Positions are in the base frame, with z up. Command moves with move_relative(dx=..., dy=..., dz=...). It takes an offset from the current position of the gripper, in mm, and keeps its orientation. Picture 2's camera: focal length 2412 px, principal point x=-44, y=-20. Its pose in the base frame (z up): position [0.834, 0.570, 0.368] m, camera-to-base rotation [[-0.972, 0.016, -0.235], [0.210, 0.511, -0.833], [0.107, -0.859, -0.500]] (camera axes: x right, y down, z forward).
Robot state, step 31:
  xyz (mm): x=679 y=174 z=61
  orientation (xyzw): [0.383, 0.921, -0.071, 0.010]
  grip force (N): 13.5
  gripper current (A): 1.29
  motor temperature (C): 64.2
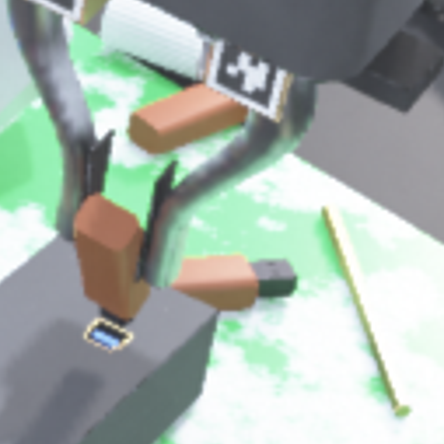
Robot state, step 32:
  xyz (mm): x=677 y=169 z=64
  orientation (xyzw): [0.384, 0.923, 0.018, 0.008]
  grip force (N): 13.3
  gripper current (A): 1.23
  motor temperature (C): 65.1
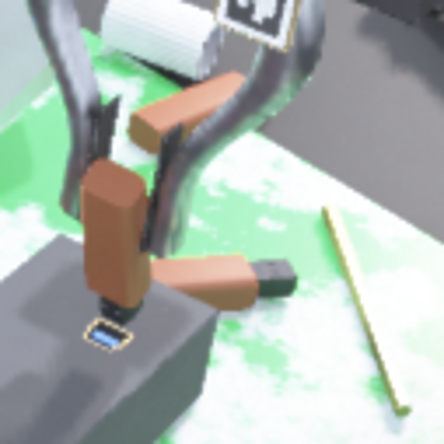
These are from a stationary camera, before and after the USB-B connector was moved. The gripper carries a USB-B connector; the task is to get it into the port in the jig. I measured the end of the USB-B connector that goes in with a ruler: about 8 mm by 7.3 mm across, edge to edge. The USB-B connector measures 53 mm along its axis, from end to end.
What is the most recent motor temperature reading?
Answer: 65.1 C

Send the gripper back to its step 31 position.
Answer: move_relative(dx=2, dy=5, dz=-3)
